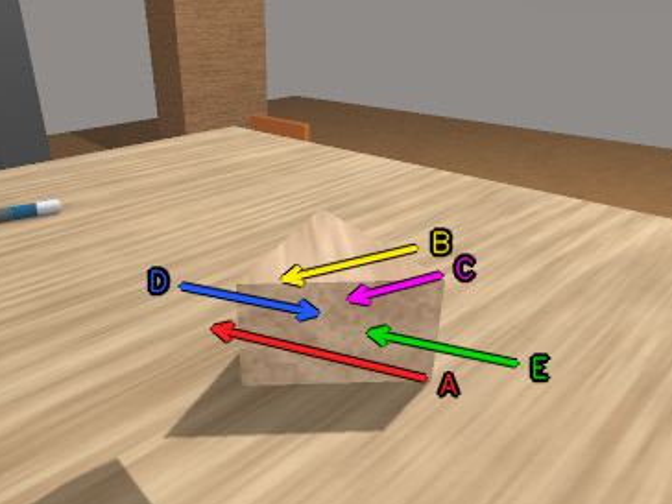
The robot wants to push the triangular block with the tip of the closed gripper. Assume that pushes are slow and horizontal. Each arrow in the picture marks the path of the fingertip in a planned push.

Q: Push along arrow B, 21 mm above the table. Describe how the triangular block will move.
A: It slides, and turns counterclockwise by about 40° (seen from above).
